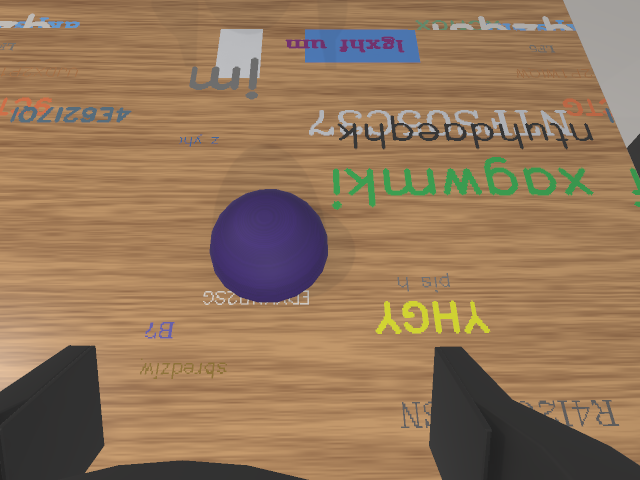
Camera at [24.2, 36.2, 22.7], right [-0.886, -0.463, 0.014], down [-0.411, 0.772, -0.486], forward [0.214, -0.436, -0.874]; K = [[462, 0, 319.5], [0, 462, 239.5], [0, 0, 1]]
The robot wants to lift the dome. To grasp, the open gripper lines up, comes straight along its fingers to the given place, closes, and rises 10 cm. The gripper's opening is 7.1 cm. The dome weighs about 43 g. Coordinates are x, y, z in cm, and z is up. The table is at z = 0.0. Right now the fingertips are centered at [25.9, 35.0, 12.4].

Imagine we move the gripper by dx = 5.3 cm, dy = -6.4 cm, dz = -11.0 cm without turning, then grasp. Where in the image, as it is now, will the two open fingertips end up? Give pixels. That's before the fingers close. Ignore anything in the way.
[190, 271] and [330, 272]

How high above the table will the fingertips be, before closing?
1.4 cm

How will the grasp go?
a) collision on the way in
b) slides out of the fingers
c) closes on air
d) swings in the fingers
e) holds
b

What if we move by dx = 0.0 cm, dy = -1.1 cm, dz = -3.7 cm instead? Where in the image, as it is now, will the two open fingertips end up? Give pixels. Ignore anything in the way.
[176, 385] and [417, 385]

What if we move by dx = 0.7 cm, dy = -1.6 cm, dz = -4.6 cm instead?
[174, 367] and [396, 367]

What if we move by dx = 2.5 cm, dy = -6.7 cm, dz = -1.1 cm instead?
[195, 165] and [424, 167]

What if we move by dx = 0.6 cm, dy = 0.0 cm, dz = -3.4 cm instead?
[133, 409] and [384, 410]

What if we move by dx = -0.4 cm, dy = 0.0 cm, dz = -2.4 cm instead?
[151, 422] and [425, 422]

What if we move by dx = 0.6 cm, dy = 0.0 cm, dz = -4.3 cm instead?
[144, 415] and [381, 415]

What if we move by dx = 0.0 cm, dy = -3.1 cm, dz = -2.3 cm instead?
[205, 312] and [451, 313]

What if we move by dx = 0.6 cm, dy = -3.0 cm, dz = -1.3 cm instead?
[177, 292] and [439, 293]
